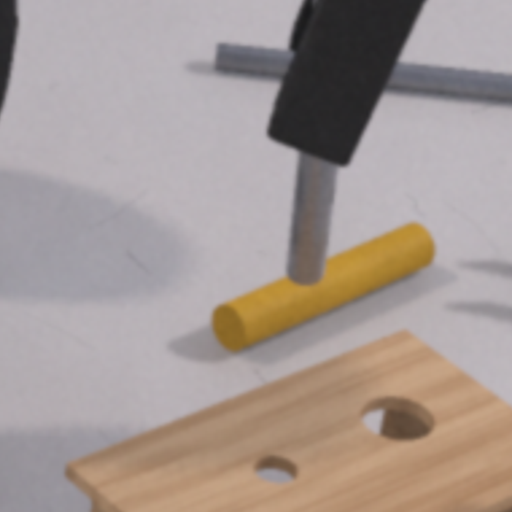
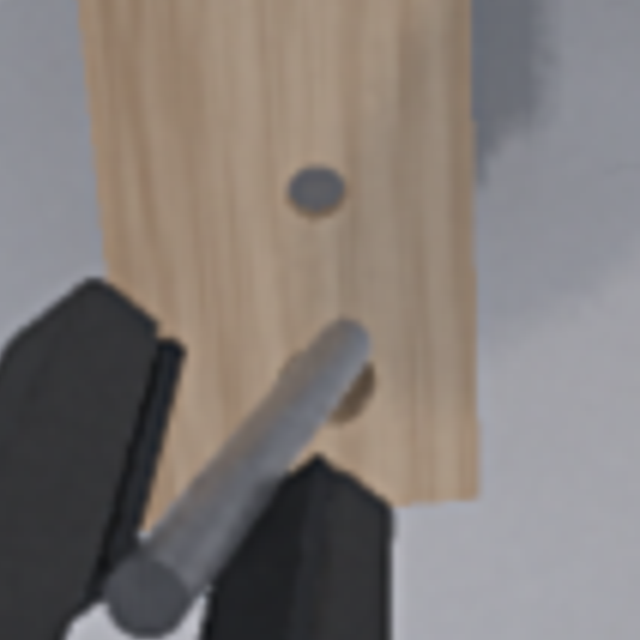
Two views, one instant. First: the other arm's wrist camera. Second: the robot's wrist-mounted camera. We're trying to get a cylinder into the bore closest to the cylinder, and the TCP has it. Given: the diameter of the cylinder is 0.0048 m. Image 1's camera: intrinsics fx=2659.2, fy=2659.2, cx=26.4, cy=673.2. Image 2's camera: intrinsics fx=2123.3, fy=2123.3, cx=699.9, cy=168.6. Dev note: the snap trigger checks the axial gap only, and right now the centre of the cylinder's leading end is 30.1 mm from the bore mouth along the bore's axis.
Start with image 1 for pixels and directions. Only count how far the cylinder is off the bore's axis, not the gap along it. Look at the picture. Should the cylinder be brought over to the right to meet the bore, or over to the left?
right

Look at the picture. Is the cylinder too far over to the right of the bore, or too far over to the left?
left

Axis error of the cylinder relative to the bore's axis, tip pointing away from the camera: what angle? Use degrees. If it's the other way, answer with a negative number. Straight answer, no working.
+21

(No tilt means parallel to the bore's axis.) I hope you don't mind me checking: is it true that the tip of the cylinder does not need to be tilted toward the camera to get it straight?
No

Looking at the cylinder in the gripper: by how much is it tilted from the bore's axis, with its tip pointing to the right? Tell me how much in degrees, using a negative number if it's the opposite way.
+2

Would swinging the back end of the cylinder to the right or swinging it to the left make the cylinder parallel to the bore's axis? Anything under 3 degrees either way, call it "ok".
ok
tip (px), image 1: [305, 269]
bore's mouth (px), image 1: [276, 469]
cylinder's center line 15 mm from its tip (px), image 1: [314, 192]
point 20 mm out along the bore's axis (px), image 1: [298, 340]
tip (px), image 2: [343, 346]
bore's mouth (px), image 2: [316, 192]
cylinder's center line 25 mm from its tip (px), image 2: [280, 427]
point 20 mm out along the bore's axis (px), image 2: [328, 292]
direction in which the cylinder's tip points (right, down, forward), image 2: [0.02, -0.15, 0.99]
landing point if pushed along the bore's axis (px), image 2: [323, 189]
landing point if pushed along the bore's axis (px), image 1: [271, 467]
